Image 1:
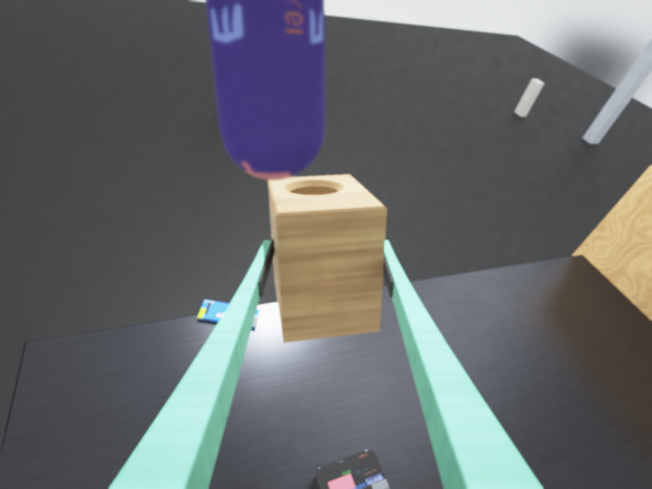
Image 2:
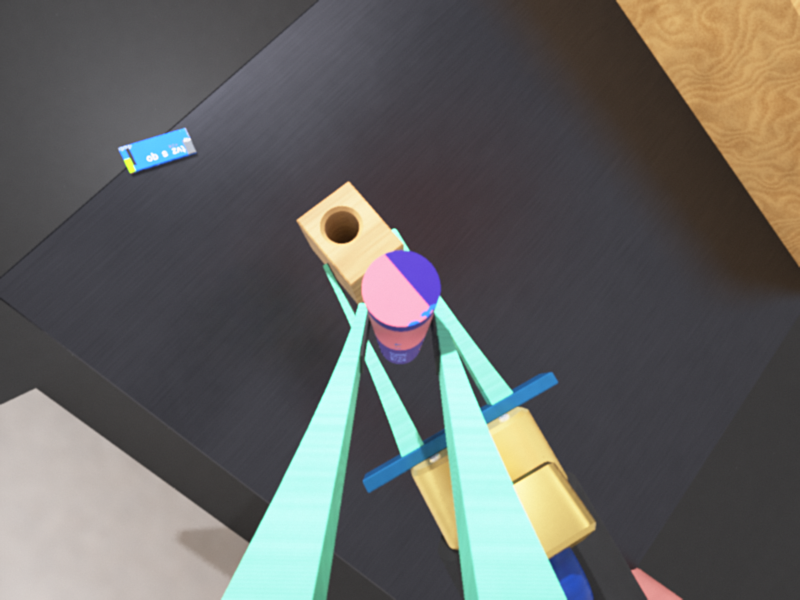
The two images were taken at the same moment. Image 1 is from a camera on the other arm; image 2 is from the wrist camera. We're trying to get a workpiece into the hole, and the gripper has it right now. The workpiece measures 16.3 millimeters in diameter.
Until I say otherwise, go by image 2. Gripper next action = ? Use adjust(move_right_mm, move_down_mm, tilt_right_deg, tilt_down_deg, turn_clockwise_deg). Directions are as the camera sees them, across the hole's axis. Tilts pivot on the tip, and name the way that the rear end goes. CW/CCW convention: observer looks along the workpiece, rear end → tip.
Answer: adjust(-27.6, -58.9, 0, 0, 0)
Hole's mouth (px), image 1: [314, 186]
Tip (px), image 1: [275, 178]
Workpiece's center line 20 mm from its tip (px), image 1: [268, 40]
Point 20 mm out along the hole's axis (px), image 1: [312, 125]
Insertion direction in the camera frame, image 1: [0.00, 0.92, 0.39]
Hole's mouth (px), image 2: [341, 226]
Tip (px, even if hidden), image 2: [400, 345]
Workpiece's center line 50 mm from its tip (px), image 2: [400, 325]
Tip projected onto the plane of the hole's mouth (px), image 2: [400, 350]
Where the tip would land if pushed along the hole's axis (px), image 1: [281, 277]
